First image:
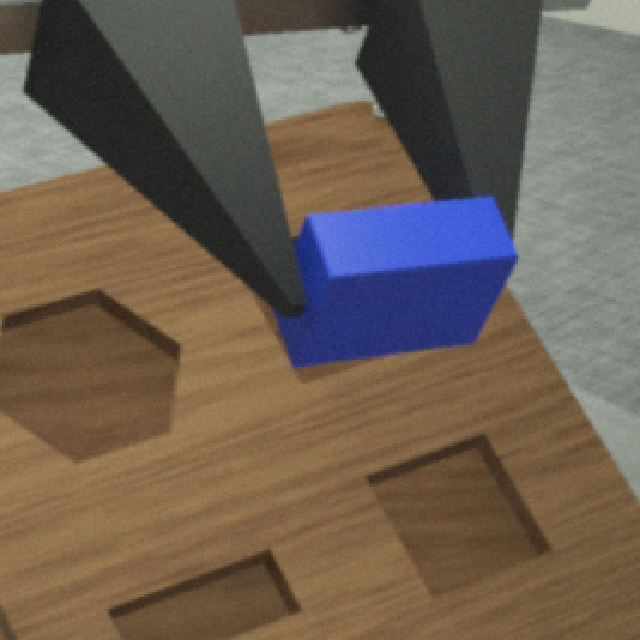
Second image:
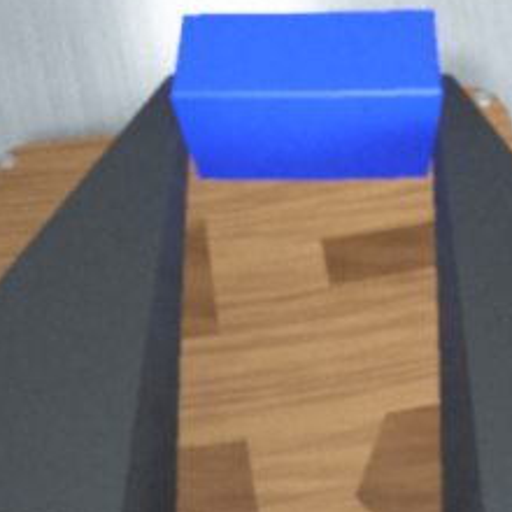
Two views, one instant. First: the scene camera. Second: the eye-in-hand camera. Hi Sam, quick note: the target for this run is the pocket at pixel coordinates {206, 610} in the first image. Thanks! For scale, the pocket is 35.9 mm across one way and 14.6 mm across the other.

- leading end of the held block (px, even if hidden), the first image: (372, 325)
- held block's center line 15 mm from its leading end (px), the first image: (396, 276)
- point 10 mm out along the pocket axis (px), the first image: (216, 587)
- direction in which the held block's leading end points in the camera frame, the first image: [-0.30, 0.61, 0.73]
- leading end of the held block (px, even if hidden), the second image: (313, 142)
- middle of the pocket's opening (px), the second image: (399, 245)
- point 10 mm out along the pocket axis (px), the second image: (402, 228)
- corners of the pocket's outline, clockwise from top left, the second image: (318, 230), (464, 204), (479, 258), (329, 286)
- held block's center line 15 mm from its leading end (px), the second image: (309, 94)
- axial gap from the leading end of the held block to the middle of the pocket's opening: 77 mm
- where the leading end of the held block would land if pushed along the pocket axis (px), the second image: (317, 300)
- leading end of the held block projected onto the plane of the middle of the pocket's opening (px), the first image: (277, 530)
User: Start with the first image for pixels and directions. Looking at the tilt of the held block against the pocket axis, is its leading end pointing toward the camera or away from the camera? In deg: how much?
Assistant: 2.4 degrees toward
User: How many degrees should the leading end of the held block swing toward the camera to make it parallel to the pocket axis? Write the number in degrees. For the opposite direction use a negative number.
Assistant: -2.4
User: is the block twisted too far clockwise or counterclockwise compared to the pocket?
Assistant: clockwise
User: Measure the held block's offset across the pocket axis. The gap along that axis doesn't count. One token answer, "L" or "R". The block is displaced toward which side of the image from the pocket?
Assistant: R
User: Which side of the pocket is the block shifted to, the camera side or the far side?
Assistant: The far side, 23 mm.
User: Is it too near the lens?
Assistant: No
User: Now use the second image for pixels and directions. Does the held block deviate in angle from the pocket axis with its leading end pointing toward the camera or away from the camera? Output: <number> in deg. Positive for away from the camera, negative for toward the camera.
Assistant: 2.0
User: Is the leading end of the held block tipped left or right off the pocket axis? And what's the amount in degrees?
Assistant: 1.3 degrees right
